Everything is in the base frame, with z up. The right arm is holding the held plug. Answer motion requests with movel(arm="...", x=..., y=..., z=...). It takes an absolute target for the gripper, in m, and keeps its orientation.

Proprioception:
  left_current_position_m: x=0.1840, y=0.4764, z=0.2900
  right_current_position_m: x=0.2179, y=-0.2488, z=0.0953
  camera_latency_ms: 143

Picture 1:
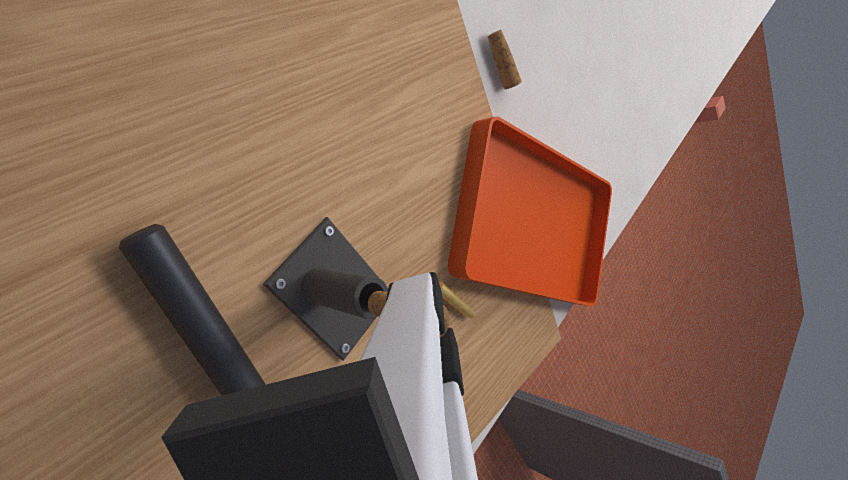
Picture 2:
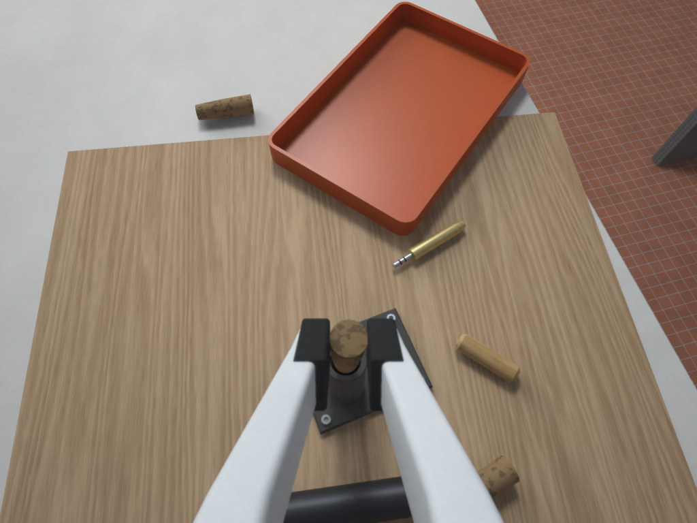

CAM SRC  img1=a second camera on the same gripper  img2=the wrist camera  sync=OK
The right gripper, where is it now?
x=0.2179, y=-0.2488, z=0.0953
